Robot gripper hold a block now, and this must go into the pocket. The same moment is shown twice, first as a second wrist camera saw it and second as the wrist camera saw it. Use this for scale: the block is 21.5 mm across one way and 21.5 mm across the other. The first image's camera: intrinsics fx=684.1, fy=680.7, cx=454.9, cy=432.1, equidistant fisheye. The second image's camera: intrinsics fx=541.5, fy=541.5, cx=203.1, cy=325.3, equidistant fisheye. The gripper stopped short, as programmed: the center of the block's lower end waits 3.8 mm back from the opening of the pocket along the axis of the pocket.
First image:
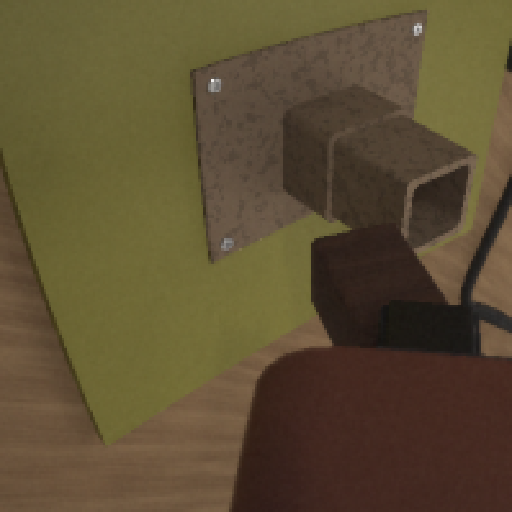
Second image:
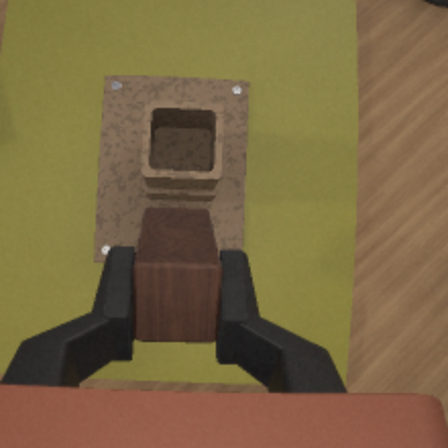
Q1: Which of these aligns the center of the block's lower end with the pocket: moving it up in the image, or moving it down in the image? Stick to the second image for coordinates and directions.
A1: up
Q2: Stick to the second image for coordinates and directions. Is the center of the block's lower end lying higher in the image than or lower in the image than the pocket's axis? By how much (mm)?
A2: lower, 34.8 mm
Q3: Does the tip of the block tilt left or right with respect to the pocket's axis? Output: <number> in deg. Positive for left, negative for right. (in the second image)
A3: 0
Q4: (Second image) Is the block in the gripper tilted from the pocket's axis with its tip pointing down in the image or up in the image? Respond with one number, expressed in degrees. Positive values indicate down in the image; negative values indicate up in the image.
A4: -21
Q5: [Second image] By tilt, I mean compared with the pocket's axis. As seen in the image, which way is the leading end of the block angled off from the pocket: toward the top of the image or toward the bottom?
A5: top
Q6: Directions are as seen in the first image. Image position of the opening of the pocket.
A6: (437, 208)
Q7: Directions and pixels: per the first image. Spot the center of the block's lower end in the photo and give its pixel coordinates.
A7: (351, 262)
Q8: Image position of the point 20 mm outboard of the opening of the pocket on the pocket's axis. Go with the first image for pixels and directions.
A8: (492, 243)
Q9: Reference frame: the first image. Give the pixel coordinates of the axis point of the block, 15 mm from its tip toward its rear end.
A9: (374, 301)
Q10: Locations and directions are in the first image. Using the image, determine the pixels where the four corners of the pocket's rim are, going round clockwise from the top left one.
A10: (413, 187), (471, 162), (459, 226), (404, 254)
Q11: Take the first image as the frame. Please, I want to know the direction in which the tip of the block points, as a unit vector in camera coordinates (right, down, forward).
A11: [-0.44, -0.76, 0.47]
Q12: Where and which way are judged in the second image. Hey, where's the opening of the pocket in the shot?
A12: (182, 139)
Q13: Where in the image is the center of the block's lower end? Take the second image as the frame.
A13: (176, 238)
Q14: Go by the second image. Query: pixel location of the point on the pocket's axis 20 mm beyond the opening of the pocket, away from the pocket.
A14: (183, 124)
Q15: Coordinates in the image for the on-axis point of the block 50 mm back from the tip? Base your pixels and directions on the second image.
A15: (176, 300)
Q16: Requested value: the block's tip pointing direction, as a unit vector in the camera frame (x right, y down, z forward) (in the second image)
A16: [-0.05, -0.46, 0.89]
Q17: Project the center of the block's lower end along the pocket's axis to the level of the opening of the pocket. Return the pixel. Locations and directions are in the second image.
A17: (176, 238)
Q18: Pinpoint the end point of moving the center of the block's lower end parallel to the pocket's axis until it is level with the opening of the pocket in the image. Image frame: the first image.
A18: (341, 254)
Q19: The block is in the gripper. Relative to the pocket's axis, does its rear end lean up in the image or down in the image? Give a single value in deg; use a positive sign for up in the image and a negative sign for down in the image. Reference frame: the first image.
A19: -15
